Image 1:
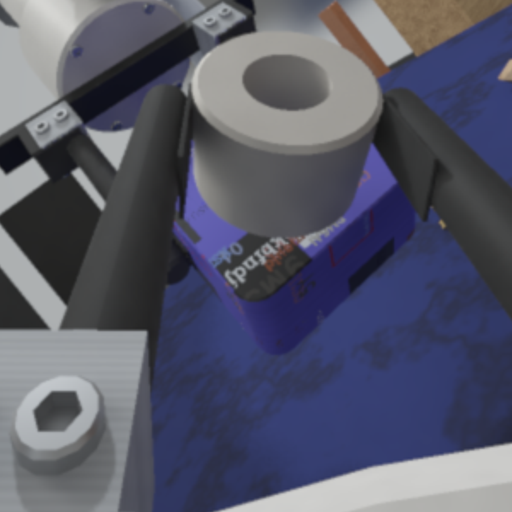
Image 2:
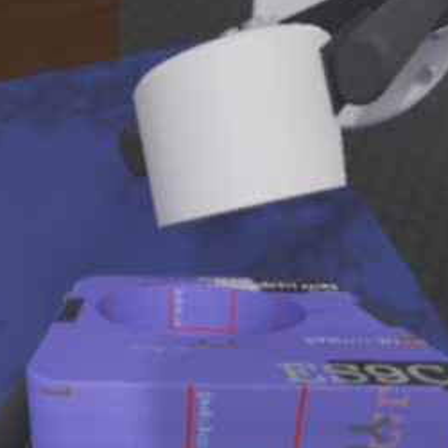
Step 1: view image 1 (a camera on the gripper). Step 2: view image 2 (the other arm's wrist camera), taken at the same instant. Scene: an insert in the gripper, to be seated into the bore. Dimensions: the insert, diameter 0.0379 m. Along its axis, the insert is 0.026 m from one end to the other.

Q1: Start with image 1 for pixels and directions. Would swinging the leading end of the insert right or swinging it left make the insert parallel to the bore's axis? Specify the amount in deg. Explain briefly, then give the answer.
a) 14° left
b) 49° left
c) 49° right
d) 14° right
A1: Leading end at [275, 168]
20 mm back along its center line: [283, 104]
If it were straight, that would be at [259, 108]
The difference has a component of 24.4 px right
At about 4.85 px/mm, that's 24.4 / 4.85 = 5.0 mm
Its back end leans asin(5.0 / 20) = 14° that way, so its leading end points left
=> d
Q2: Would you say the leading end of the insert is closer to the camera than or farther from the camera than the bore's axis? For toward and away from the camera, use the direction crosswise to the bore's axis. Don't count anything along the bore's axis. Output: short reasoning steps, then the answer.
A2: Image 1: leading end at [275, 168], bore at [278, 157]
Image 2: leading end at [248, 207], bore at [199, 306]
Let g be the gap along the axis, d the offset away from image 1's camera, and s the offset to the right in image 1
s ≈ -1.6 mm
In image 1 it looks -2.4 mm out along the axis: 0.65 g + 0.76 d + 0.01 s = -2.4
In image 2 it looks 20.5 mm out along the axis: 0.97 g - 0.22 d + 0.1 s = 20.5
Solving: g = 17.2 mm, d = -17.9 mm
=> Closer
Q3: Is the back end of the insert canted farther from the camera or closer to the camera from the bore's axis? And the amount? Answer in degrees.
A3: 0°
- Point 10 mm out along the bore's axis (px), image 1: [272, 133]
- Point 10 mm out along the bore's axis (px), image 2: [202, 253]
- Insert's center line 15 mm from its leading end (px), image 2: [236, 129]
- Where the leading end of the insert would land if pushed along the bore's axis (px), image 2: [241, 290]
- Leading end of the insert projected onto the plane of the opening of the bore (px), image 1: [285, 210]
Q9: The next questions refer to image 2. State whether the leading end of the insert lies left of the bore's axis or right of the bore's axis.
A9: Right
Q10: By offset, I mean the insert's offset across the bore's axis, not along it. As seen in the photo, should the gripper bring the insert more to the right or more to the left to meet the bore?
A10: It should bring it more to the left.
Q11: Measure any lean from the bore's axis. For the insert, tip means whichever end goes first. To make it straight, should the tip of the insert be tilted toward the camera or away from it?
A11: The tip should be tilted 6° away from the camera.
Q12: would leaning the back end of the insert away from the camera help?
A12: no
